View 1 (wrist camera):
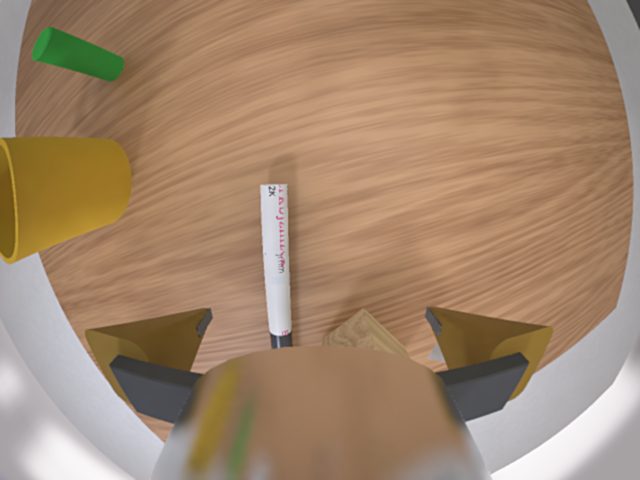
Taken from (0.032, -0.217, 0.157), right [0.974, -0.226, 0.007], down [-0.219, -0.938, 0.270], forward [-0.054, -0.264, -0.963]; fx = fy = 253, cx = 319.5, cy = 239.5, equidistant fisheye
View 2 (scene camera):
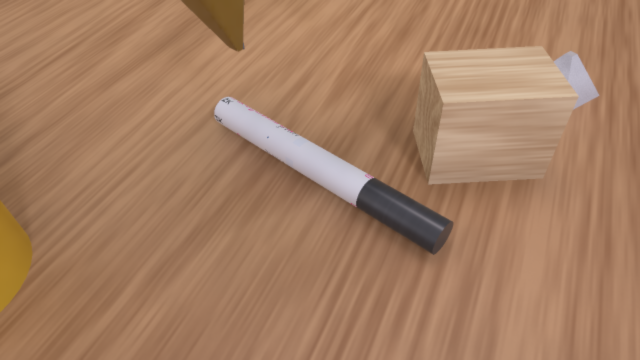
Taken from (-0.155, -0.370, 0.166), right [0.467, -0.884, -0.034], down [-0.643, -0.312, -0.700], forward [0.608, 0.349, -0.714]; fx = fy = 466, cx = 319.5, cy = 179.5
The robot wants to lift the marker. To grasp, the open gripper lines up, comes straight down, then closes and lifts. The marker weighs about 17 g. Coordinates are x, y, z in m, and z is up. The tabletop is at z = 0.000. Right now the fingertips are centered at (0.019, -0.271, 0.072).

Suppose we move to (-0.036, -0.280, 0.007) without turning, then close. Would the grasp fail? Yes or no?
No

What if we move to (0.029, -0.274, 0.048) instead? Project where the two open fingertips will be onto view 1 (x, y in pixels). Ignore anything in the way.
(247, 289) and (424, 287)

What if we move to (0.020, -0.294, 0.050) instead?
(245, 327) and (412, 325)

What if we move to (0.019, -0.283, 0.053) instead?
(233, 314) and (411, 312)

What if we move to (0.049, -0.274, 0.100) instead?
(268, 355) and (520, 330)

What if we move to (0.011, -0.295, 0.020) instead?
(244, 302) and (383, 302)

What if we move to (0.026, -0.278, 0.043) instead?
(247, 292) and (416, 290)

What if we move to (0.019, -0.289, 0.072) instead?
(227, 346) and (426, 343)
